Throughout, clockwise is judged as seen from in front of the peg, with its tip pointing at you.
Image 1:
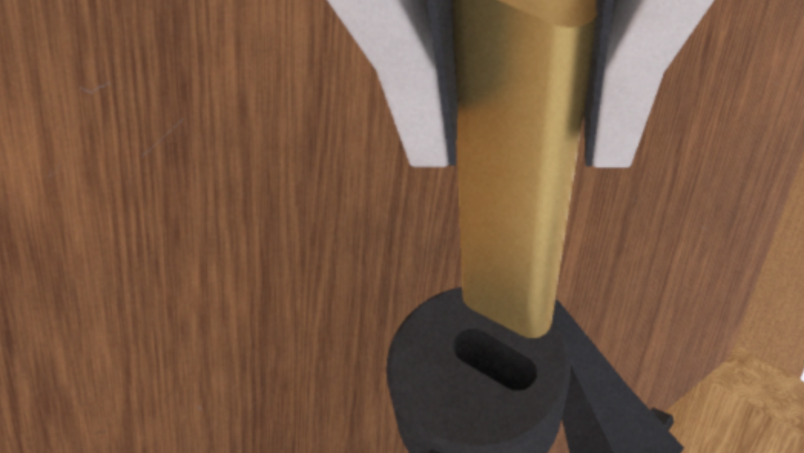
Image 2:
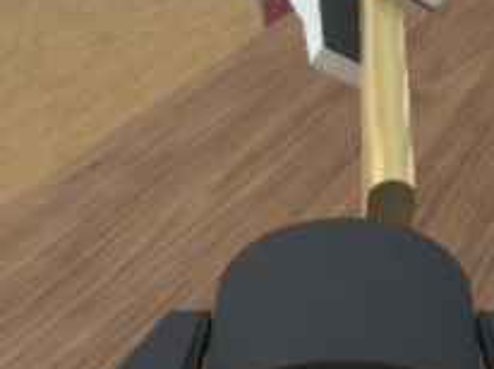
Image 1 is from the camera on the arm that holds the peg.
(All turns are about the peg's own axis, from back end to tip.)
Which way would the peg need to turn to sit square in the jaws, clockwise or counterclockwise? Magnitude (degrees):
30 degrees clockwise
